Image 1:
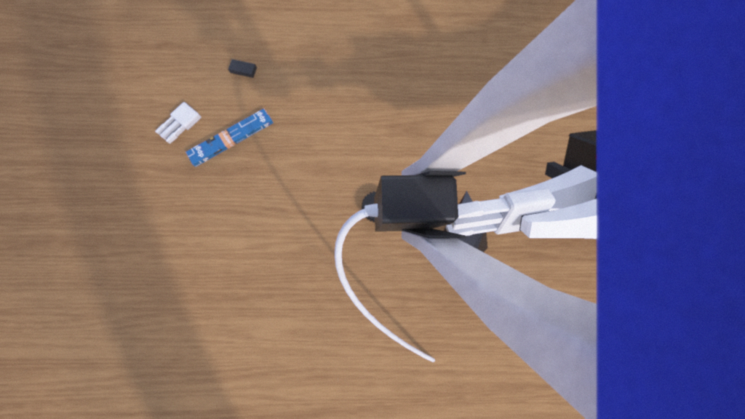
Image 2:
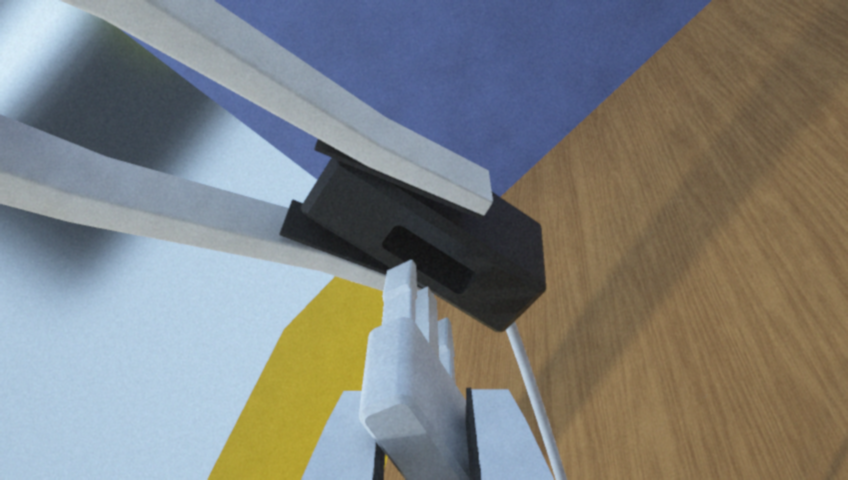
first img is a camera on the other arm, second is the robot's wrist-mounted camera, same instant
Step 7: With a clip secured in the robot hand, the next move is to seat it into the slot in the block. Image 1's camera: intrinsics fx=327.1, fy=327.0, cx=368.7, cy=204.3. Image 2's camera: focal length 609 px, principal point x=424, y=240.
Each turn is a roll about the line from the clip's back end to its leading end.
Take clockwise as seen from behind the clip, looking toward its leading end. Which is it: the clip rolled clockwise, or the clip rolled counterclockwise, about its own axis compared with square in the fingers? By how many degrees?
counterclockwise, 27°
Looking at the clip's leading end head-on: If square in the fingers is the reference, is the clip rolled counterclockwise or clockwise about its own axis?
clockwise
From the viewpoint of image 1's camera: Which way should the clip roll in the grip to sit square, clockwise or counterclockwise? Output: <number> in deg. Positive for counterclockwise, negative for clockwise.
27
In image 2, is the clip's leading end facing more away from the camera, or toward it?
away
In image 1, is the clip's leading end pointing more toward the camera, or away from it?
toward
